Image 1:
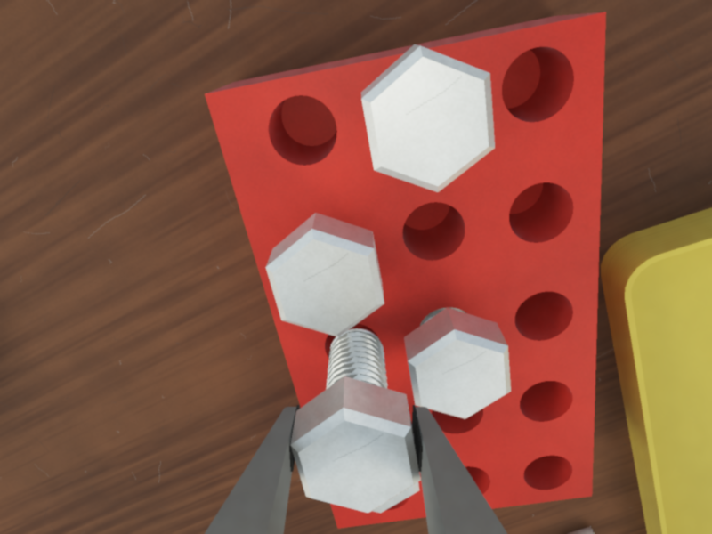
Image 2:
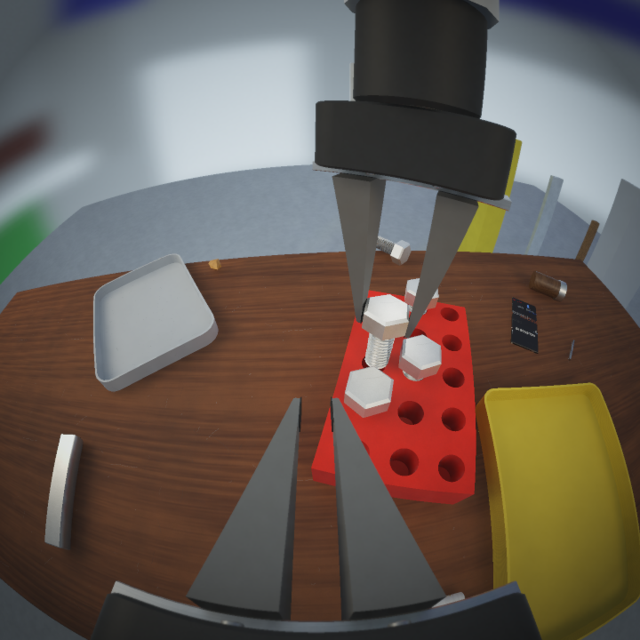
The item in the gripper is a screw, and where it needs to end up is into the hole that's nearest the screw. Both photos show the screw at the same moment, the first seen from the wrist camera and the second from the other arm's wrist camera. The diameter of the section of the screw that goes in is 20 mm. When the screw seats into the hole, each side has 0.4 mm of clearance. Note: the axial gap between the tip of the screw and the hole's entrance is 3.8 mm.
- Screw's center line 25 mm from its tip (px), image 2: (381,339)
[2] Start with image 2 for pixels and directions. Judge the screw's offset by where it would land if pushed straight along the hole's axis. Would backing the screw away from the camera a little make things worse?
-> Yes
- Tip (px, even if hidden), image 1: (356,350)
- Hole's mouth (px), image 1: (352,346)
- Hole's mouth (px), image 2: (373,363)
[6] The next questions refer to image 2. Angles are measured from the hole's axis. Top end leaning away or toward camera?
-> away
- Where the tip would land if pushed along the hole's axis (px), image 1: (356,344)
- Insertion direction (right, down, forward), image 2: [0.03, 0.72, 0.70]
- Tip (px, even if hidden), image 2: (376,360)
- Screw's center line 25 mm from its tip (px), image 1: (356,393)
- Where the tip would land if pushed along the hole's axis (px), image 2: (376,363)
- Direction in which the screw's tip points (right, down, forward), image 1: [0.00, -0.38, 0.92]
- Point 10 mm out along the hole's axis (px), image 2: (375,356)
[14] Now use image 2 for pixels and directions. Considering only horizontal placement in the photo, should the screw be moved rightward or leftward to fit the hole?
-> It should be moved leftward.
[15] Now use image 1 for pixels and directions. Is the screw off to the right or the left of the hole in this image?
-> The right
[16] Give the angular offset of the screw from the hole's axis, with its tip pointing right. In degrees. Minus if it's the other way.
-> 0.1
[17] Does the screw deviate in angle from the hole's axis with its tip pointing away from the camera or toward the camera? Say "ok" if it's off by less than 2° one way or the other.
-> Away
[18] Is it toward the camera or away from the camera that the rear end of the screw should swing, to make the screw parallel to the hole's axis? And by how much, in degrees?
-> 3.3° away
